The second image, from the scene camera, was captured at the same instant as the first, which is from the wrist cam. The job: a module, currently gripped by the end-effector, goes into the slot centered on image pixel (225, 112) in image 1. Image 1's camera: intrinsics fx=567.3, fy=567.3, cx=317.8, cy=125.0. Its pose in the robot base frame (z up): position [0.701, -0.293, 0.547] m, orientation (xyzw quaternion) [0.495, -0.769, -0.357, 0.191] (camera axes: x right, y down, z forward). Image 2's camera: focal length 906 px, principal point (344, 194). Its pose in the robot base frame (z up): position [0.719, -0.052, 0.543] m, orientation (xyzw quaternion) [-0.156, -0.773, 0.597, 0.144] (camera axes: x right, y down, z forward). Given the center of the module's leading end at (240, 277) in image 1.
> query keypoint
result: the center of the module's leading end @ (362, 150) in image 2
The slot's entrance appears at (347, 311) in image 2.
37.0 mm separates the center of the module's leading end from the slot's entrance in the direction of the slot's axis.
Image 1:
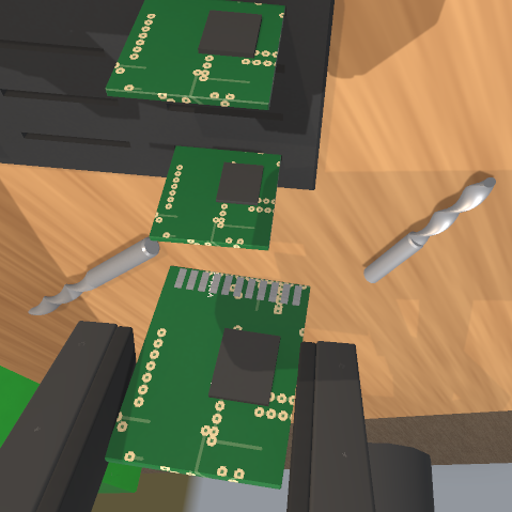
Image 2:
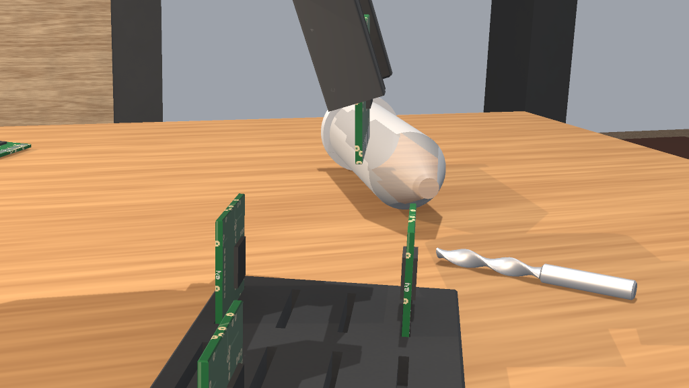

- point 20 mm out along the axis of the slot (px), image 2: (350, 230)
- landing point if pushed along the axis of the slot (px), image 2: (356, 298)
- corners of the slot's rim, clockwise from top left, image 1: (166, 103), (283, 113), (283, 120), (167, 110)
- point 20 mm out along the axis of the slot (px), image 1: (207, 187)

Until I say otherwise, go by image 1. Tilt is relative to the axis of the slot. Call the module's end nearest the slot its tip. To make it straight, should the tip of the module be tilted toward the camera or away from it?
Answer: The tip should be tilted 1.6° toward the camera.
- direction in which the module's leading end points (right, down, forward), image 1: [0.12, -0.70, 0.70]
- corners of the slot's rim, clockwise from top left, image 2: (347, 292), (356, 293), (347, 332), (337, 332)
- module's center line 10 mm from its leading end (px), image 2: (362, 108)
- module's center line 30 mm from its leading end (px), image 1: (192, 474)

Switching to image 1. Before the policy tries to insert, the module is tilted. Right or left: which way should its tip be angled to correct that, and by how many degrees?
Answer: Left, 4.1 degrees

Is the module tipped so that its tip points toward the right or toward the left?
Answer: Its tip points toward the right.
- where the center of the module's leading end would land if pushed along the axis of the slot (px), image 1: (266, 120)

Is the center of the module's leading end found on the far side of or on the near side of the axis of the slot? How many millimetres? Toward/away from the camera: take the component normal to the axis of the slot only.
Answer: far side, 0.1 mm
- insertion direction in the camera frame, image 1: [0.06, -0.74, 0.67]
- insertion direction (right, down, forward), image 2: [-0.04, 0.97, 0.25]

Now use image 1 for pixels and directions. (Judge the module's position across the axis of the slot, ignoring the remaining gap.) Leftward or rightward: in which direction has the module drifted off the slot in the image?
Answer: Rightward

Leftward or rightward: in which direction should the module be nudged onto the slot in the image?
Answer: Leftward

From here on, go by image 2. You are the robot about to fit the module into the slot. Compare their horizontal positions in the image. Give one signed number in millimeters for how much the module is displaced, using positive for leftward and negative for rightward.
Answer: -2.1 mm

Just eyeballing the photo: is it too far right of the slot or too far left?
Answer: It's too far right.

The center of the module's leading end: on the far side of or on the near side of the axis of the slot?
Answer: far side

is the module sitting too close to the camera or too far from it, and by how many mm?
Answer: too far from the camera, 8.7 mm
